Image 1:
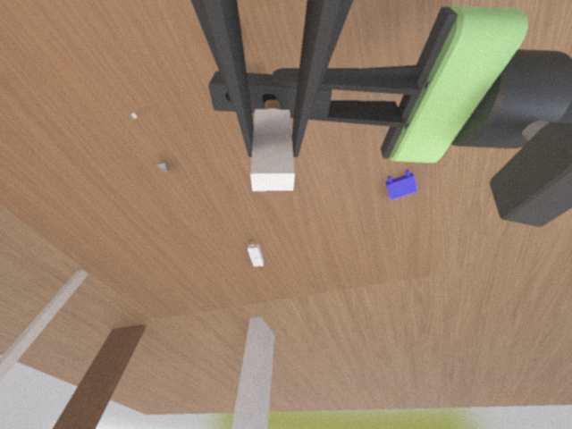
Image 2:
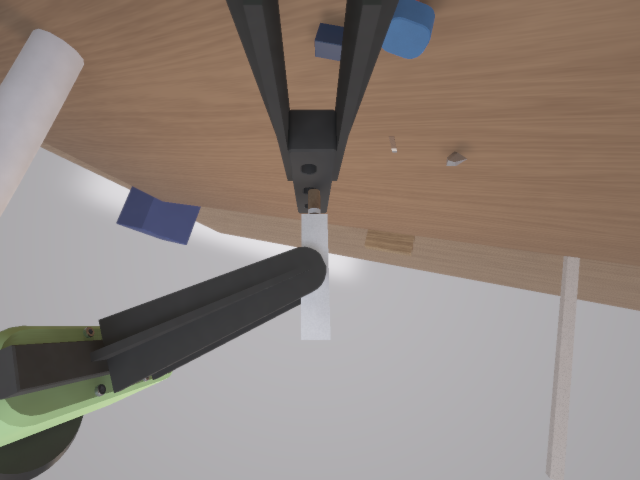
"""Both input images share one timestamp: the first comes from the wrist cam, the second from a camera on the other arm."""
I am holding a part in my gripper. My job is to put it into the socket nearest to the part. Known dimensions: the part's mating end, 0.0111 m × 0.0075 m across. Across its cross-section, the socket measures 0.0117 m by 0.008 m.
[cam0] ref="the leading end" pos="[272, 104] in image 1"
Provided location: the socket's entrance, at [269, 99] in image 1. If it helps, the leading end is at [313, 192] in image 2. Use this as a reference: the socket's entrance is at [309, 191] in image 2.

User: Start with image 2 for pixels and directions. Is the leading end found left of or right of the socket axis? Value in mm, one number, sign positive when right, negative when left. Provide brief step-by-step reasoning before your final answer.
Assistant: Leading end at [313, 192], socket at [309, 191]
Gap along the axis ≈ 2.2 mm
Pushed straight in, it lands at [313, 189]
Its miss has a component of 4.5 px right
Scale that way ≈ 1.62 px/mm
Offset = 4.5 / 1.62 = 2.8 mm
=> 2.8
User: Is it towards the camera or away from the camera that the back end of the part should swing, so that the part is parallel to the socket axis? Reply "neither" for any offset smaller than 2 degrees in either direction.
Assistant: away
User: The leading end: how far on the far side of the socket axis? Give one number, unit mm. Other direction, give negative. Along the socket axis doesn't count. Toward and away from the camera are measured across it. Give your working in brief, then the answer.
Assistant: Image 2: leading end at [313, 192], socket at [309, 191]
Image 1: leading end at [272, 104], socket at [269, 99]
Let g be the gap along the axis, d the offset away from image 2's camera, and s the offset to the right in image 2
s ≈ 2.8 mm
In image 2 it looks 1.0 mm out along the axis: 0.93 g + 0.37 d = 1.0
In image 1 it looks 3.1 mm across the axis (right is positive): -0.98 d + 0.21 s = 3.1
Solving: g = 2.1 mm, d = -2.6 mm
=> -2.6
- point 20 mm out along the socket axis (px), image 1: [266, 113]
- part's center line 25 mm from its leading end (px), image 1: [272, 123]
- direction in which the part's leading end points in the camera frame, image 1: [-0.02, -0.82, 0.57]
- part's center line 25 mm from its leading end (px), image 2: [314, 231]
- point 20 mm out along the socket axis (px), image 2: [309, 222]
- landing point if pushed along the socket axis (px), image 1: [272, 102]
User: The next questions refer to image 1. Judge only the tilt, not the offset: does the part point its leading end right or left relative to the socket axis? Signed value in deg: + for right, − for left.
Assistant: -6
